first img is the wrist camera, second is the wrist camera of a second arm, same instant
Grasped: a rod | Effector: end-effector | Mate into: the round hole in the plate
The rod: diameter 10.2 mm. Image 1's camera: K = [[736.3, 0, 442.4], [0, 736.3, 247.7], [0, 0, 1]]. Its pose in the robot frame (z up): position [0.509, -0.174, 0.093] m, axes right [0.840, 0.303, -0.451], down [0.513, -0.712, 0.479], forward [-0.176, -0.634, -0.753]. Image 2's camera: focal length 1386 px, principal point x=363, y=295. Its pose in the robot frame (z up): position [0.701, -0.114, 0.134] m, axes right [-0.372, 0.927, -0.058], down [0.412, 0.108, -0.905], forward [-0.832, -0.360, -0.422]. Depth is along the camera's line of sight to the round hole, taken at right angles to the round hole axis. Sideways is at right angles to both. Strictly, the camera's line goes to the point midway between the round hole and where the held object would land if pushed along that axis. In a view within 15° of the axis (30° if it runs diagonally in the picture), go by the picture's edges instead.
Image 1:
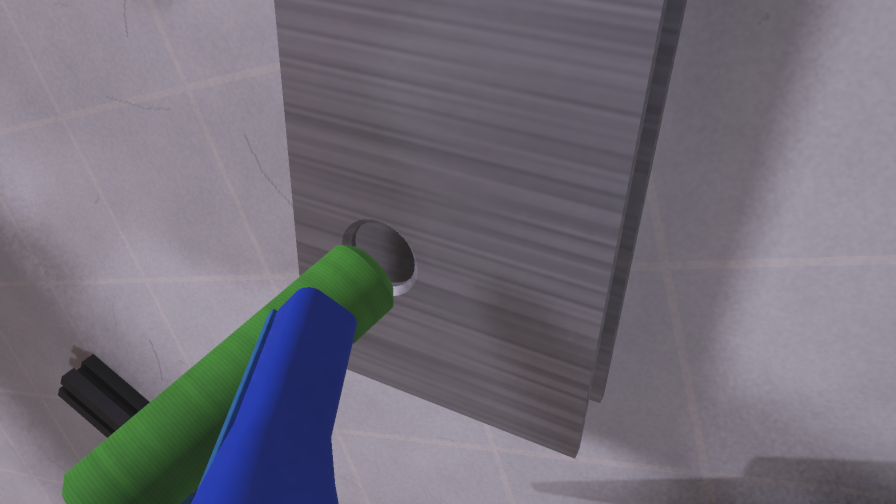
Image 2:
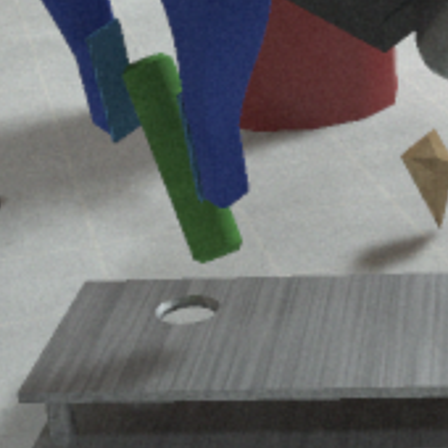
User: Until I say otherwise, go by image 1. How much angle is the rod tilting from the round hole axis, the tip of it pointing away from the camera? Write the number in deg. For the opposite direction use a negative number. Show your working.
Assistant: If it were straight, the rod would be seen about 46° from end-on
It's seen about 72° from end-on
Its back end leans 72 - 46 = 26° further from the camera, so its tip points nearer to the camera
=> -26
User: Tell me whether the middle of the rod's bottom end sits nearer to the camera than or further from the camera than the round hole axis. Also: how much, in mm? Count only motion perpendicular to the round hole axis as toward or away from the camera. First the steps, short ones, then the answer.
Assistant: Image 1: tip at x=371, y=270, round hole at x=378, y=258
Image 2: tip at x=220, y=256, round hole at x=187, y=309
Let g be the gap along the axis, d the offset away from image 1's camera, and s the offset downward in image 1
s ≈ 0.5 mm
In image 1 it looks 1.7 mm out along the axis: 0.71 g + 0.7 d = 1.7
In image 2 it looks 7.4 mm across the axis (right is positive): -0.63 d - 0.78 s = 7.4
Solving: g = 14.6 mm, d = -12.4 mm
=> Nearer, 12.4 mm
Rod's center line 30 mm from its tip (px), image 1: x=168, y=449
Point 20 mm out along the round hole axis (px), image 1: x=298, y=335
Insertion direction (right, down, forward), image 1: [0.45, -0.48, 0.75]
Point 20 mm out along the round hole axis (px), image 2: x=176, y=217
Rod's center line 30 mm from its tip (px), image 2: x=163, y=109
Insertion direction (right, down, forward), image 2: [0.06, 0.90, 0.42]
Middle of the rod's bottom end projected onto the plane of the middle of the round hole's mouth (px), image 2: x=228, y=325
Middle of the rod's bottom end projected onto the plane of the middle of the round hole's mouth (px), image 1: x=427, y=216
